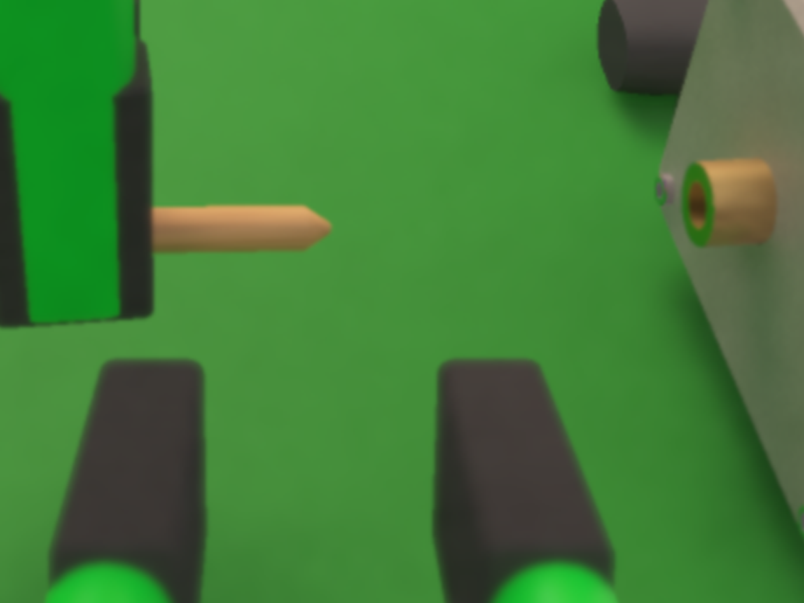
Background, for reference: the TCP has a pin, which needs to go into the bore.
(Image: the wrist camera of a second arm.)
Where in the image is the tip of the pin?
(329, 228)

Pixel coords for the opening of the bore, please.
(697, 204)

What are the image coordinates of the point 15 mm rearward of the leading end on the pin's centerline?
(199, 230)

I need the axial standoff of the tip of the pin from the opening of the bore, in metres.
0.0439 m

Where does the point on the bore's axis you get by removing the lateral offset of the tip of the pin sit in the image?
(329, 228)

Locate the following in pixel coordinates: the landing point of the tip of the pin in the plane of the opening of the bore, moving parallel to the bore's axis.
(697, 204)

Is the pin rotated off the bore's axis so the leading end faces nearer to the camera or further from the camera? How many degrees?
Further, 6 degrees

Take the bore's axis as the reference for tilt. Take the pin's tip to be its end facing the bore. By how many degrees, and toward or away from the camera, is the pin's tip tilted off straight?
6 degrees, away from the camera.

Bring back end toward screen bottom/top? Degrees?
Toward screen bottom, 3°

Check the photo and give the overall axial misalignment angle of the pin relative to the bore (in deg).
6 degrees
